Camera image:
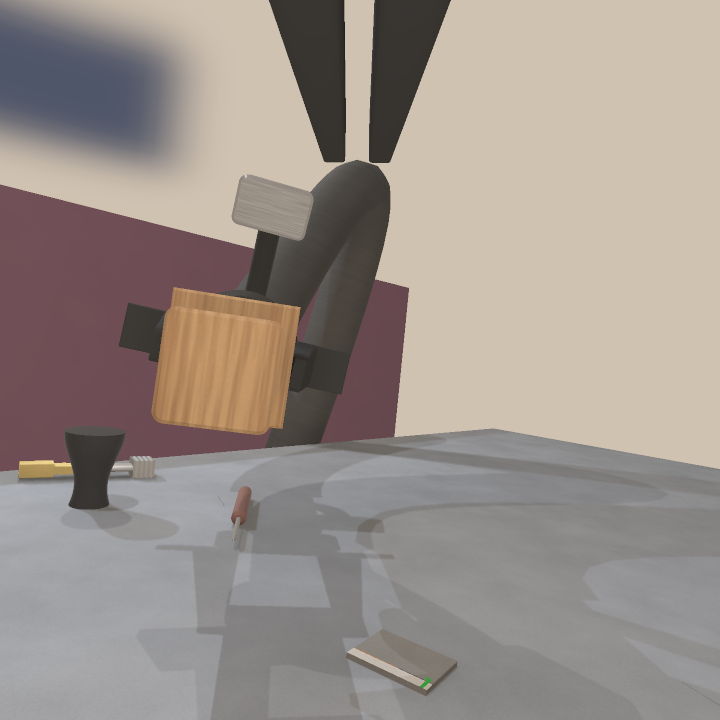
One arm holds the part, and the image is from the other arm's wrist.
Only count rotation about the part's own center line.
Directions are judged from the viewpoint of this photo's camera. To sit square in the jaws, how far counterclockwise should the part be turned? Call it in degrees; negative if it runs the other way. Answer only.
-4
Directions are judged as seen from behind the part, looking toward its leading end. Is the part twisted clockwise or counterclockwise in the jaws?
Clockwise
